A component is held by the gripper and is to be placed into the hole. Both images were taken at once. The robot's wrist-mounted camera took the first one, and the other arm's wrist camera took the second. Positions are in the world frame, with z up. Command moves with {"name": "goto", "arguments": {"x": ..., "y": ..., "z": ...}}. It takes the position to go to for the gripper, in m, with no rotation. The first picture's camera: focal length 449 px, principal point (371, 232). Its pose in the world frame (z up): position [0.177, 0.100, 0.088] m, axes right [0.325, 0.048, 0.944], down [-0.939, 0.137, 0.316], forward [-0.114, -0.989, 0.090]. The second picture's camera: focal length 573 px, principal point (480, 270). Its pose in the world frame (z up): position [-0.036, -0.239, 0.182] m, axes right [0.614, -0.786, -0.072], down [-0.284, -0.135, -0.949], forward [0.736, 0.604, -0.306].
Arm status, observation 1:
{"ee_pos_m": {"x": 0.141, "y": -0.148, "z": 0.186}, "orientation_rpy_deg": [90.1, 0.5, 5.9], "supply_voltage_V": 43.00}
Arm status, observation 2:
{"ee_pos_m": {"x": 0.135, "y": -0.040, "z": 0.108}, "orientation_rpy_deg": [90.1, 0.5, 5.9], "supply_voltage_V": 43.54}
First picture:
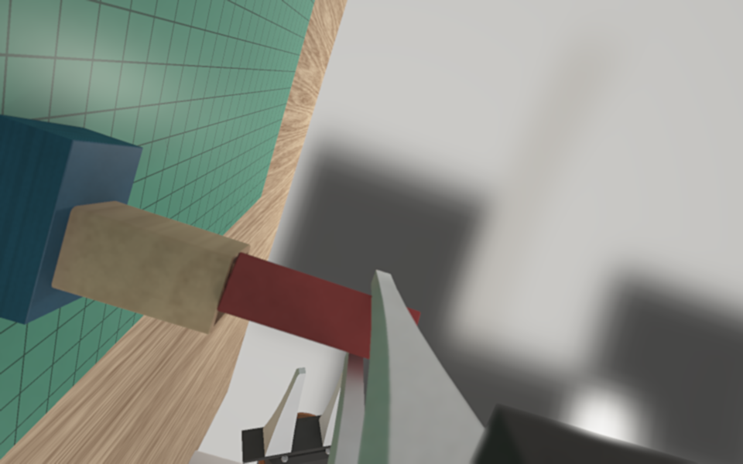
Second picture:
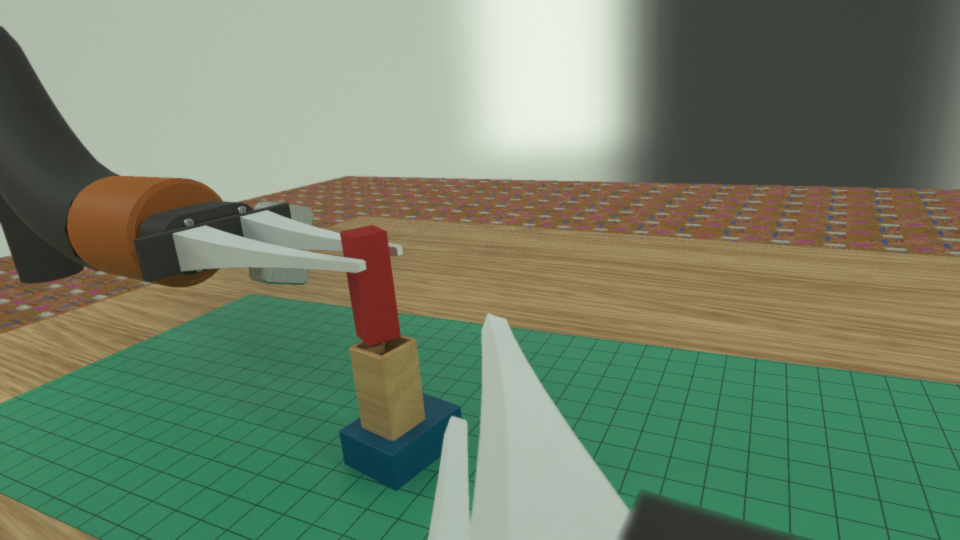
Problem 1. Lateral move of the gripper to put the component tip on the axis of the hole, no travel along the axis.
{"name": "goto", "arguments": {"x": 0.132, "y": -0.047, "z": 0.108}}
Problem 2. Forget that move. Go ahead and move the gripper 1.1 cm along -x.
{"name": "goto", "arguments": {"x": 0.124, "y": -0.040, "z": 0.108}}
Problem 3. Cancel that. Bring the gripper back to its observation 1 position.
{"name": "goto", "arguments": {"x": 0.141, "y": -0.148, "z": 0.186}}
